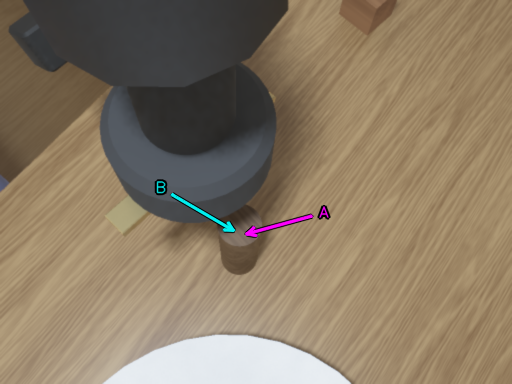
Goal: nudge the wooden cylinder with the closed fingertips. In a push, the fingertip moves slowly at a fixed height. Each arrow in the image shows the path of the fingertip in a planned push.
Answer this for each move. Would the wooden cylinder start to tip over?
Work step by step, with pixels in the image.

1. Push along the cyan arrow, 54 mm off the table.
Center of mass: (239, 242)
Path: (172, 194) to (233, 230)
The push is 54 mm up, and the edge of the base is 13 mm past the center of mass.
Tipping takes table friction over about 0.2, and most tables have more.
Answer: Yes.
